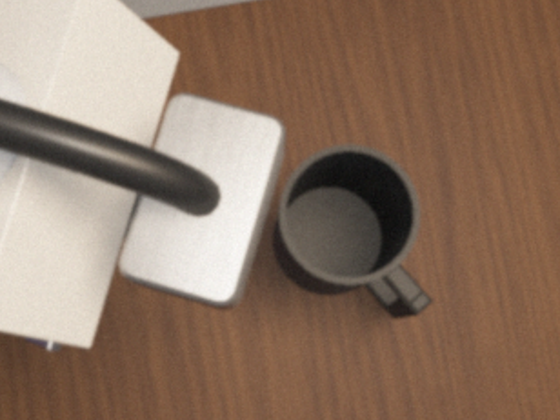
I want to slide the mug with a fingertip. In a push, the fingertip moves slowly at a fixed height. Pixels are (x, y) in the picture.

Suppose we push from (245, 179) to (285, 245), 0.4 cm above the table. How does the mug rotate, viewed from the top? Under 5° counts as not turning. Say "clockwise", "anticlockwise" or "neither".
anticlockwise
